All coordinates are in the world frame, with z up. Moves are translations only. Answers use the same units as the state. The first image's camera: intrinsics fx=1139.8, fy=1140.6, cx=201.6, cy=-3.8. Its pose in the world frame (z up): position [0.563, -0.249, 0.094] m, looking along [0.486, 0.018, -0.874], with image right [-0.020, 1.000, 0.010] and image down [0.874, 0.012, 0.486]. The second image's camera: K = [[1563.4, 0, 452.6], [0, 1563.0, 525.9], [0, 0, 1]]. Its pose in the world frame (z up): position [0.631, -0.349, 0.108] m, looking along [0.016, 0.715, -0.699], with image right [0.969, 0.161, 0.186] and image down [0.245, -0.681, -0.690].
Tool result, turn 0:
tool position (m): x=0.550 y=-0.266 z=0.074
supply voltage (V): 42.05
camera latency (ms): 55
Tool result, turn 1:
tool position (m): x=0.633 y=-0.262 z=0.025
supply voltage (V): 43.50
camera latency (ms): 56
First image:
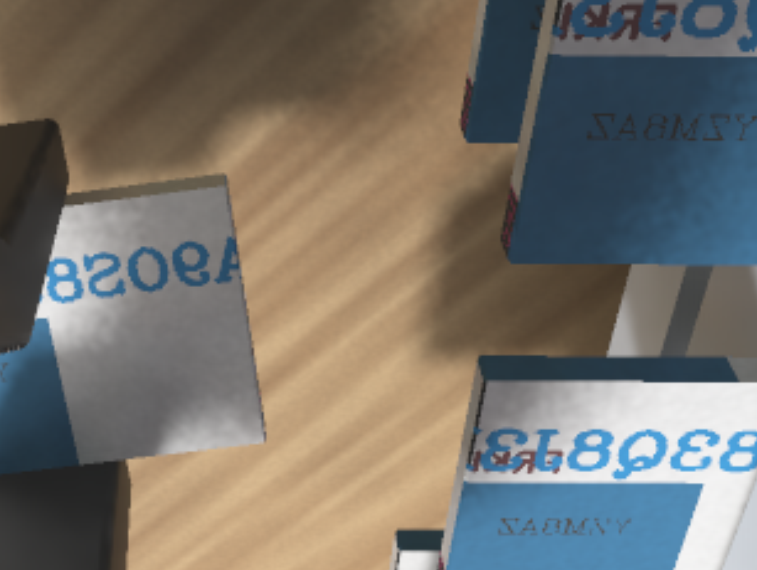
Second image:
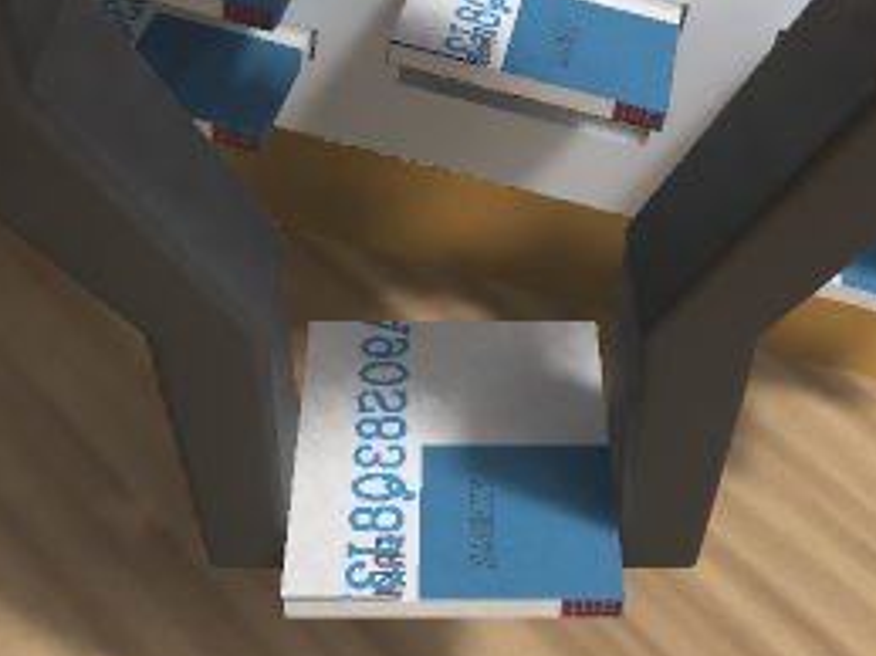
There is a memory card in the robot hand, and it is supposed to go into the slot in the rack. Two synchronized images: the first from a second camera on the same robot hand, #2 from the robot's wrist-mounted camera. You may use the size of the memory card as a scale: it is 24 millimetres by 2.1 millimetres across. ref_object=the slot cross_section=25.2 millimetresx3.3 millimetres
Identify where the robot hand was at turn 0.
x=0.550 y=-0.266 z=0.074
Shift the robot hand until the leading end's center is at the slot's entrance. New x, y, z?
x=0.634 y=-0.229 z=0.029
